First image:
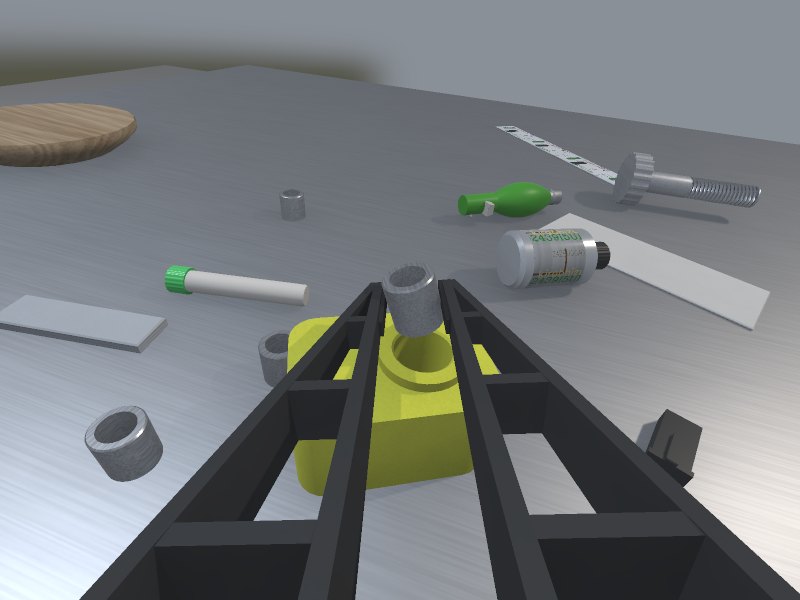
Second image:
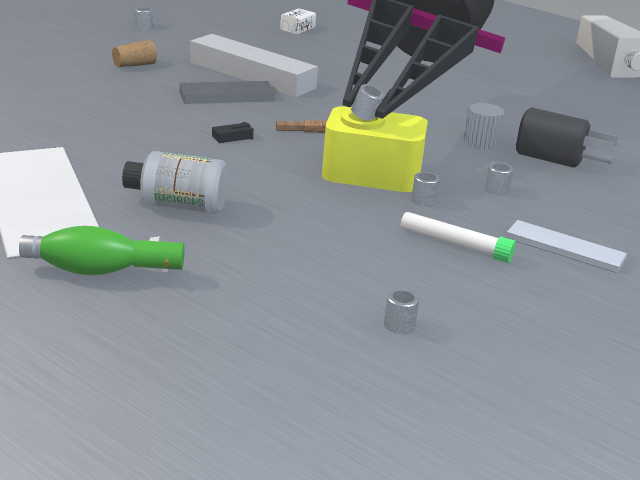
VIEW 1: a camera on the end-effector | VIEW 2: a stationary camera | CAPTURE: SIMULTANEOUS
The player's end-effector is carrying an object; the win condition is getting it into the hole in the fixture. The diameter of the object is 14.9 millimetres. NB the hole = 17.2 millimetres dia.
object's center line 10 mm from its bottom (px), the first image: (411, 293)
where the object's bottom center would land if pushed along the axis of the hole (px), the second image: (362, 120)
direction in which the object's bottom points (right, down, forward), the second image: [-0.34, 0.74, 0.58]
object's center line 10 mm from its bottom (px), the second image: (369, 98)

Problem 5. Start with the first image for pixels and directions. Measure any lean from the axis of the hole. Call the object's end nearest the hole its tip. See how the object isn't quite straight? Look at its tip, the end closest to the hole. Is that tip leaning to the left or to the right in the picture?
Right

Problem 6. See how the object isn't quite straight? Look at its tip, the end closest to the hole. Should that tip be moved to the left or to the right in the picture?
Left
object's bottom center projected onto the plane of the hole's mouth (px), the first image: (417, 332)
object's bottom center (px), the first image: (418, 320)
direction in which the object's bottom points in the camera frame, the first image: [0.23, 0.79, 0.56]

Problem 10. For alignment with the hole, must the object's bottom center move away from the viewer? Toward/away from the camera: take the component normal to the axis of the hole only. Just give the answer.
no
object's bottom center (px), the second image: (362, 112)
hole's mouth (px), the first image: (423, 348)
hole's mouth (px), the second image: (363, 116)
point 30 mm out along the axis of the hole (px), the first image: (437, 259)
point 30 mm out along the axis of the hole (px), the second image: (368, 68)
